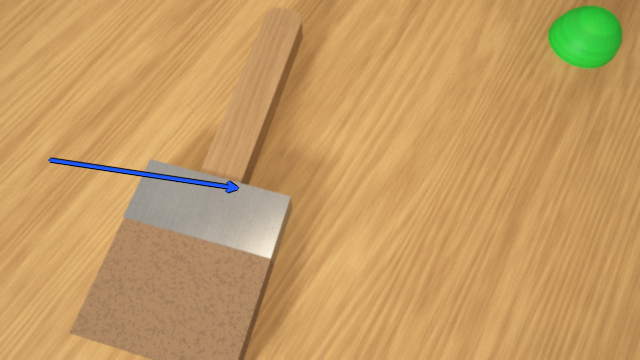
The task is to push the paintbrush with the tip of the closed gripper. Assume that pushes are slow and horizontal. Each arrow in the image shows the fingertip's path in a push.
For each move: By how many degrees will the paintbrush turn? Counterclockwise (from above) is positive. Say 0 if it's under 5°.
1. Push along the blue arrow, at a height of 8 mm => -26
